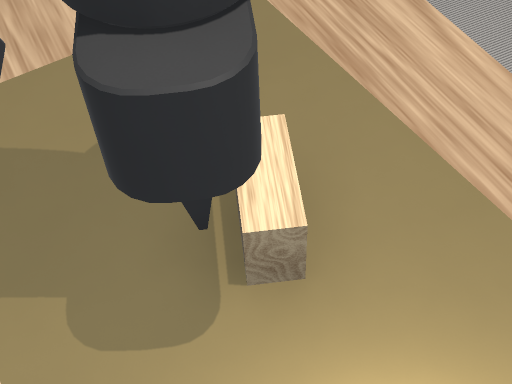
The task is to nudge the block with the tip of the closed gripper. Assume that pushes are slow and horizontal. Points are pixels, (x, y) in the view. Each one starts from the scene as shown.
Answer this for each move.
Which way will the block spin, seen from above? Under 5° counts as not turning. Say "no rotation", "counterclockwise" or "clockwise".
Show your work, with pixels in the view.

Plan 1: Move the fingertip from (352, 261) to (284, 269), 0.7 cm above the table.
Center of mass: (266, 198)
Looking along the push, its line passes 3.3 cm left of the center of mass.
Pushing on the left turns it clockwise.
Answer: clockwise

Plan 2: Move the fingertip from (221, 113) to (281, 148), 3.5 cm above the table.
Center of mass: (266, 198)
Looking along the push, its line passes 2.2 cm left of the center of mass.
Pushing on the left turns it clockwise.
Answer: clockwise

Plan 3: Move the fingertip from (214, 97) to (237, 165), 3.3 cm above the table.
Center of mass: (266, 198)
Looking along the push, its line passes 1.1 cm right of the center of mass.
Pushing on the right turns it counterclockwise.
Answer: counterclockwise

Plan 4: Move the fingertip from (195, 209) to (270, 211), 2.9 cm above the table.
Center of mass: (266, 198)
Looking along the push, its line passes 1.4 cm right of the center of mass.
Pushing on the right turns it counterclockwise.
Answer: counterclockwise

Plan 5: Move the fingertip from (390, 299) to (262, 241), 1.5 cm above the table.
Center of mass: (266, 198)
Looking along the push, its line passes 1.9 cm left of the center of mass.
Pushing on the left turns it clockwise.
Answer: clockwise
